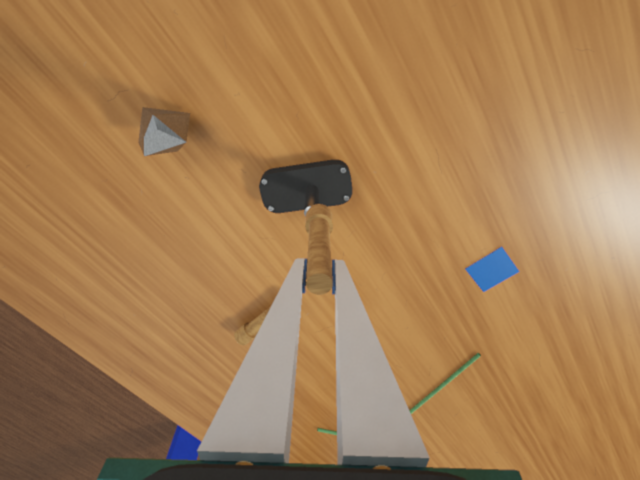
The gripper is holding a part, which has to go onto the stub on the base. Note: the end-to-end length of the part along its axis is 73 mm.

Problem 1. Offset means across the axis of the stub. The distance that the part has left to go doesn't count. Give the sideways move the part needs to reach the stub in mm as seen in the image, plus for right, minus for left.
-5.0 mm
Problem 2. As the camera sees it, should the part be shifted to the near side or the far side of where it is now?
the far side
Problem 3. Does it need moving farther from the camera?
Yes.
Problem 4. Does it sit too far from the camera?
No.
